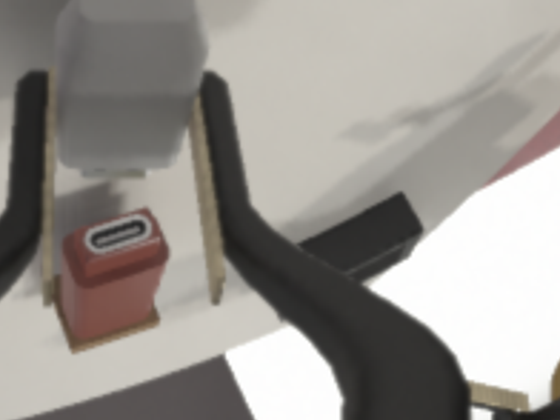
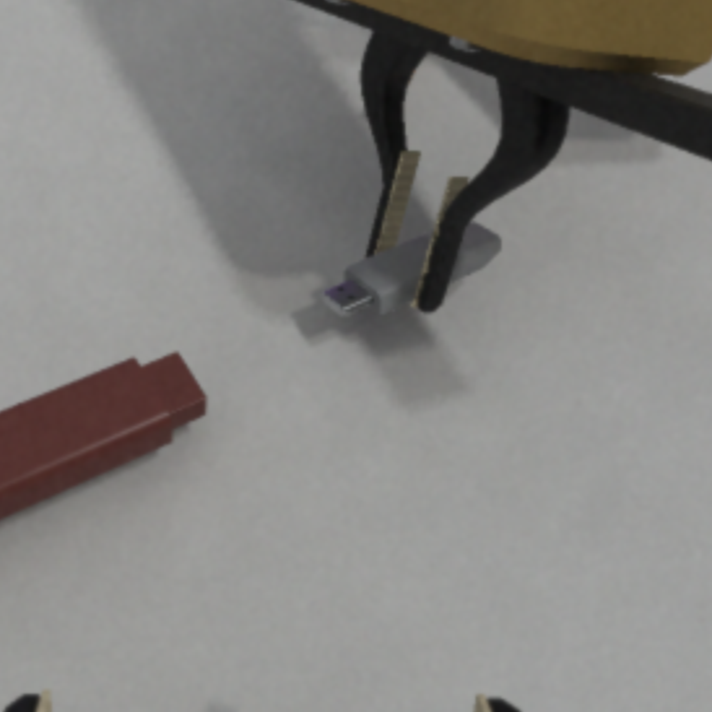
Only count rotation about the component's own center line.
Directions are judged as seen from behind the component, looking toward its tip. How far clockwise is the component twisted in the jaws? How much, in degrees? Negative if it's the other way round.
0
